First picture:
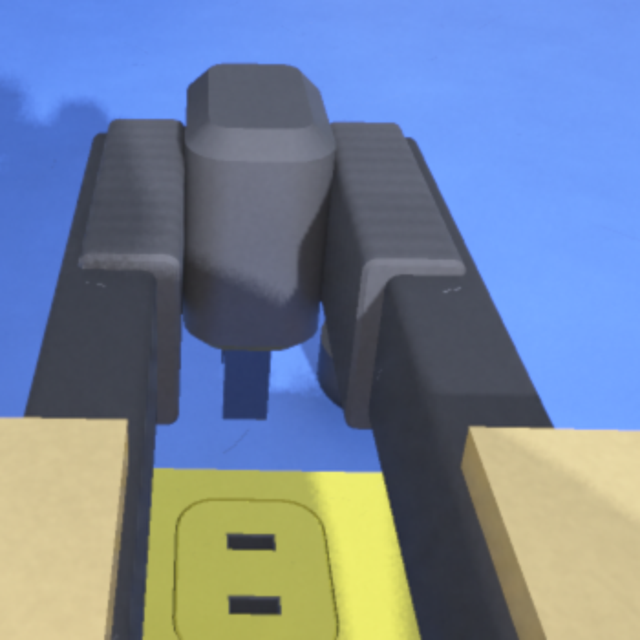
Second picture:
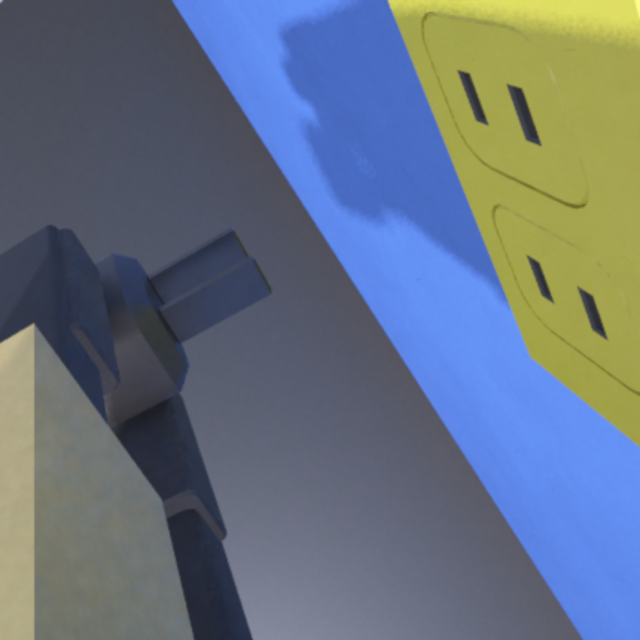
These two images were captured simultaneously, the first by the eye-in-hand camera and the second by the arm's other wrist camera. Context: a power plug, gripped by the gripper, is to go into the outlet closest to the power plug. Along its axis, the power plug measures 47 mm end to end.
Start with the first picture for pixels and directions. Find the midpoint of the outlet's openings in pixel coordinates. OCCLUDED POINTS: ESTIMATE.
(252, 572)
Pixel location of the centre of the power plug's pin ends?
(242, 389)
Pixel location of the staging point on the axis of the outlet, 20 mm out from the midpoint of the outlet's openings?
(258, 482)
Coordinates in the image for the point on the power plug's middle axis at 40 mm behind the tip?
(255, 144)
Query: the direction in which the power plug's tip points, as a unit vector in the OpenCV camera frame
[-0.01, 0.88, 0.48]
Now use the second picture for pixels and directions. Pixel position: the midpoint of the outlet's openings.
(497, 106)
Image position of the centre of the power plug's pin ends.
(251, 258)
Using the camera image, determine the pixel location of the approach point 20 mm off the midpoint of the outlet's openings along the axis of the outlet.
(353, 187)
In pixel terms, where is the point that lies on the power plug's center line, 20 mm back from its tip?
(136, 323)
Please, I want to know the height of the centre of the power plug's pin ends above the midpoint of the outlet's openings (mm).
36.3 mm
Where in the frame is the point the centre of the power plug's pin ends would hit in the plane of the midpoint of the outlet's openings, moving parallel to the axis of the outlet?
(494, 121)
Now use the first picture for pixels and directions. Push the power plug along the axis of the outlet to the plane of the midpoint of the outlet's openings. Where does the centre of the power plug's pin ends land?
(234, 559)
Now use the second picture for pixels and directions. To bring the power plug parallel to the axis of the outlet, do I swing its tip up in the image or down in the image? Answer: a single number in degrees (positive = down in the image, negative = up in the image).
0
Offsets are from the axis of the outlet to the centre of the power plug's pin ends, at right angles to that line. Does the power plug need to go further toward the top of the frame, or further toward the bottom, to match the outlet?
Further toward the top
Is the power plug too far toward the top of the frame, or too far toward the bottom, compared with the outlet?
Too far toward the bottom
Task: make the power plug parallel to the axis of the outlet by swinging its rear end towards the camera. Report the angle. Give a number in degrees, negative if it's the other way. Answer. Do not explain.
0
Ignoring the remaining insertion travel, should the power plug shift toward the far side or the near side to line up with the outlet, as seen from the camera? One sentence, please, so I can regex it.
It should shift toward the near side.
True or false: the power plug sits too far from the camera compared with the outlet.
True
